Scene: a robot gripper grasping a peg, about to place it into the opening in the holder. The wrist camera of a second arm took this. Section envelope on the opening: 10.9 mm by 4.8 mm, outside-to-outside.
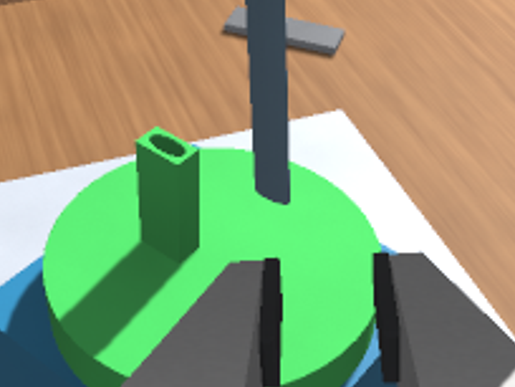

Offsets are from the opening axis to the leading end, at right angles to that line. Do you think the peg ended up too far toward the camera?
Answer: Yes
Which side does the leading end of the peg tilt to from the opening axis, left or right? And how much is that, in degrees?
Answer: right, 4.5 deg
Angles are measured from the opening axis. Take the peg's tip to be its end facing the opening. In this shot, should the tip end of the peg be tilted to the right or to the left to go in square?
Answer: It should be tilted to the left.
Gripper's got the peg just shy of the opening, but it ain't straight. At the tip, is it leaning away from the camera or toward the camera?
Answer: Toward
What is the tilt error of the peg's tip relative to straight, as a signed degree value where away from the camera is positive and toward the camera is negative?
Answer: -3.6°
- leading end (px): (272, 197)
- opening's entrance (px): (166, 145)
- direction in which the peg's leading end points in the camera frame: [0.04, 0.86, 0.51]
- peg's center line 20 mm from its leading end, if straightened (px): (277, 127)
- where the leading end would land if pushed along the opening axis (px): (271, 215)
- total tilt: 5.7 deg
